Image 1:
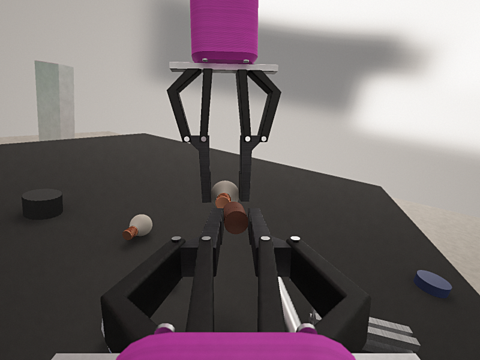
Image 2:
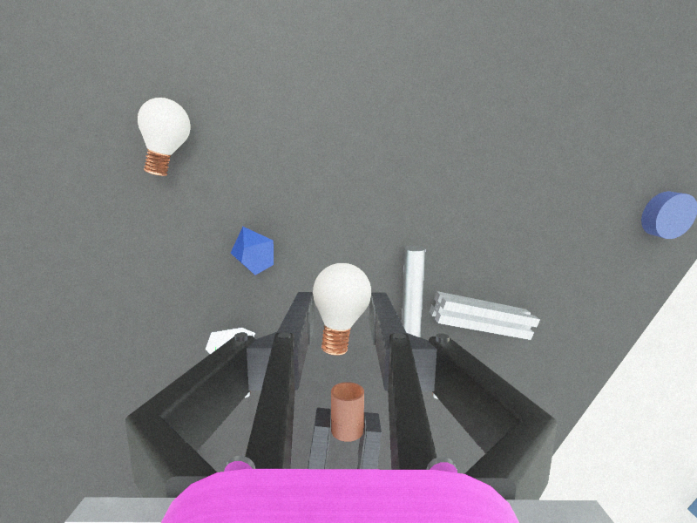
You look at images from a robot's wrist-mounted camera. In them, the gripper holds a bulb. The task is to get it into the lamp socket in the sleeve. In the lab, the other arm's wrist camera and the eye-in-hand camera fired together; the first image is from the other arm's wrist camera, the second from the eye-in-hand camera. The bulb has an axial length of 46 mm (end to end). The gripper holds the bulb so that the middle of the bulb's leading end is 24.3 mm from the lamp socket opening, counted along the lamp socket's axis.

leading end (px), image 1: [222, 203]
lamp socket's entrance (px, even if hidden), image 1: [233, 212]
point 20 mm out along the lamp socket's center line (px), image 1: [231, 204]
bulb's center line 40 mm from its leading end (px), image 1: [225, 192]
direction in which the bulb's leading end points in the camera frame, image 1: [-0.02, 0.19, -0.98]
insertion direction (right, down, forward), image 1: [0.10, 0.18, -0.98]
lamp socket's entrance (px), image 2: [347, 391]
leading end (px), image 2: [334, 349]
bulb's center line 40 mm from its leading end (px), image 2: [344, 275]
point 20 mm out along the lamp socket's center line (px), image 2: [348, 356]
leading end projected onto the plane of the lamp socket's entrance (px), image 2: [334, 391]
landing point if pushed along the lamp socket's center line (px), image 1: [224, 212]
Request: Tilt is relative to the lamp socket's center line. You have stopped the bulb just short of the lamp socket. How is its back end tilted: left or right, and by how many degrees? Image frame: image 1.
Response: Right, 7°
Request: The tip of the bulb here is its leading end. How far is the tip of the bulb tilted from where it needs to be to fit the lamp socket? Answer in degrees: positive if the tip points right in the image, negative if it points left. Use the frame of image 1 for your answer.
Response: -7°
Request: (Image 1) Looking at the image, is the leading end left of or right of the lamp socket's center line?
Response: left
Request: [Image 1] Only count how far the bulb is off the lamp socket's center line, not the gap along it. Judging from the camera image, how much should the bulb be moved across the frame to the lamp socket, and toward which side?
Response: 7 mm toward the right
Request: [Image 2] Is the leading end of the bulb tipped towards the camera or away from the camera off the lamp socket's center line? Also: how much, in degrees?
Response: 0°
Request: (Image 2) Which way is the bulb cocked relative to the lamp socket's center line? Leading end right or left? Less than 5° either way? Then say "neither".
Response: left
